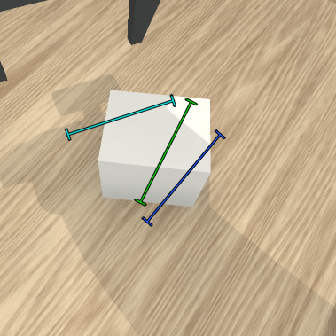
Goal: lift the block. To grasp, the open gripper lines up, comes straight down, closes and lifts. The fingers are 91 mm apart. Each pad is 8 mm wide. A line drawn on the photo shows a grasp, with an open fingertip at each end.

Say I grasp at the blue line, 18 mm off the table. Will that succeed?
No
